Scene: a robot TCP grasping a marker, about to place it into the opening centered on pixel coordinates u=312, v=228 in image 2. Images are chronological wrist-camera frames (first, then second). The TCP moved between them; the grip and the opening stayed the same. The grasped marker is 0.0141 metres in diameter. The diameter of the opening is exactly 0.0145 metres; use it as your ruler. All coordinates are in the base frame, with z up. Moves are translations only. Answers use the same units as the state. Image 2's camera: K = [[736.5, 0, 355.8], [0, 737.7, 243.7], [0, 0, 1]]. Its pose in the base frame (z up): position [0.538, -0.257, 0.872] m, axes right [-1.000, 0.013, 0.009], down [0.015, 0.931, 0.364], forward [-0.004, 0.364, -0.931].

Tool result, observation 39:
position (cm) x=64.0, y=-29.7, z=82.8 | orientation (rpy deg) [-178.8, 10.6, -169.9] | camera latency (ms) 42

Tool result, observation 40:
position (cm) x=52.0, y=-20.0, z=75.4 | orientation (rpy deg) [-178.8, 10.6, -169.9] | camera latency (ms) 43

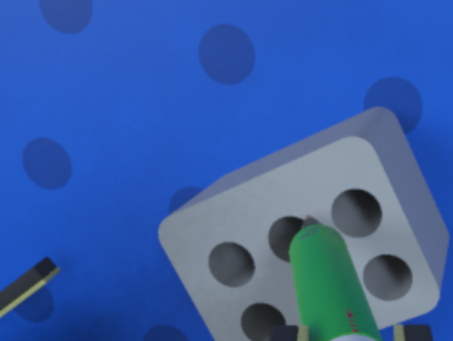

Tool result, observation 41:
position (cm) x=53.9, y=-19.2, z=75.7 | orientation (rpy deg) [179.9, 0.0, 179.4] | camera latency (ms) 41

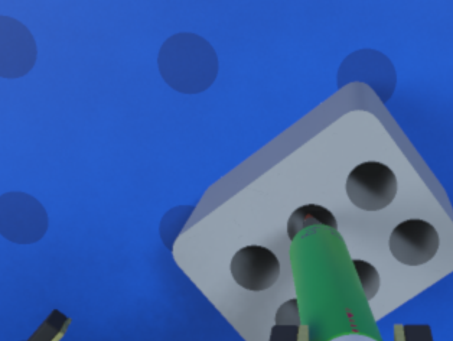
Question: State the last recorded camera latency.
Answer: 41 ms
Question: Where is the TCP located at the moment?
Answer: x=53.9, y=-19.2, z=75.7
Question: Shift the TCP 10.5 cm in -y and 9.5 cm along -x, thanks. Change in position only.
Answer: x=-9.5, y=-10.5, z=0.0
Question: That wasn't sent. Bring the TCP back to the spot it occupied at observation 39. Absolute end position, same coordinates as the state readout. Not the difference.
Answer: x=64.0, y=-29.7, z=82.8
